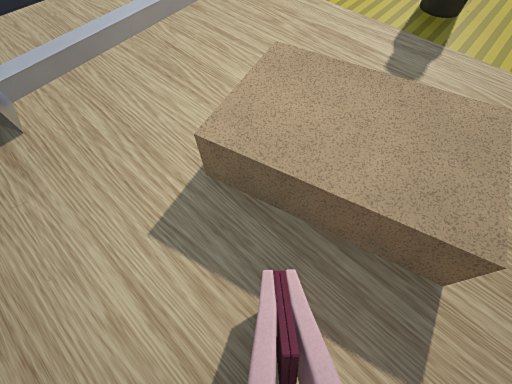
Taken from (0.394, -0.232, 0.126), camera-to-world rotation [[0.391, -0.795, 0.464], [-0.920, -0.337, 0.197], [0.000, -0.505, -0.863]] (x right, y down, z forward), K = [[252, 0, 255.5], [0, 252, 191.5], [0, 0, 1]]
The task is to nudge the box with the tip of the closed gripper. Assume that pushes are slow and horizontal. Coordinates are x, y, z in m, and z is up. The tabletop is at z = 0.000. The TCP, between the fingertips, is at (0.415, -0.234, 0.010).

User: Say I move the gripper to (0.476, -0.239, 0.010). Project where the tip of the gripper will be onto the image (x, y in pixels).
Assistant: (327, 183)

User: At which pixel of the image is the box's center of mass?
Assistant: (347, 145)

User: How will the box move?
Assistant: It slides along with almost no turn.

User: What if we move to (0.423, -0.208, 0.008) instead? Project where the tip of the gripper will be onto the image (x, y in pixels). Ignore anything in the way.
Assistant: (233, 249)
